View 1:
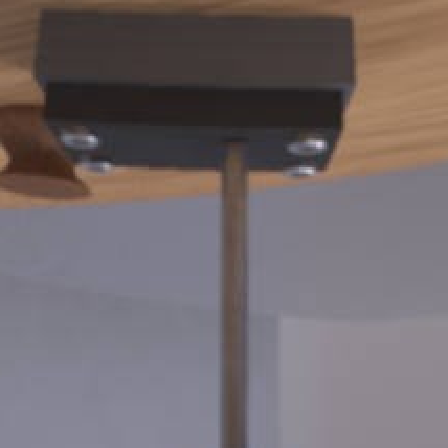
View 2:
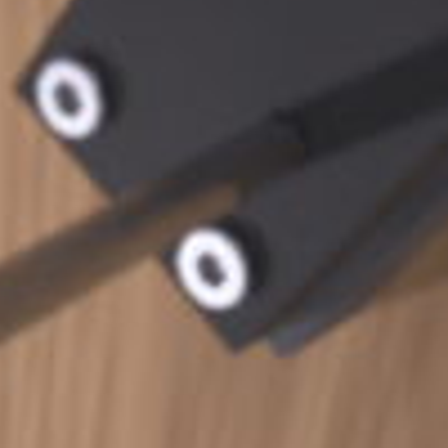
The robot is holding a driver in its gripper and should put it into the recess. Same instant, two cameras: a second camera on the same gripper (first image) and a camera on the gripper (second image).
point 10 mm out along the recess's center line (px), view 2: (206, 175)
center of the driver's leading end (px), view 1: (234, 143)
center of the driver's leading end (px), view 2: (283, 142)
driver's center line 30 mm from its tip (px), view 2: (31, 285)
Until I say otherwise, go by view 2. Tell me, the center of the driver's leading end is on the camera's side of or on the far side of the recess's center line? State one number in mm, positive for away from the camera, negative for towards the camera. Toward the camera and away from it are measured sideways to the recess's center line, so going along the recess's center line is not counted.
-0.1
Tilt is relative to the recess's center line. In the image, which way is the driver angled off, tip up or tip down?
Tip up
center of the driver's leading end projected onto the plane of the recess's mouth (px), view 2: (285, 142)
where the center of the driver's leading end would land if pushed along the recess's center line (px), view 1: (234, 141)
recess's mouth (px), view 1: (235, 141)
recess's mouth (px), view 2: (283, 141)
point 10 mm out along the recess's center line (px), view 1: (234, 199)
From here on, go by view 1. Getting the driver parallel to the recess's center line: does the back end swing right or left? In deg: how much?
0°
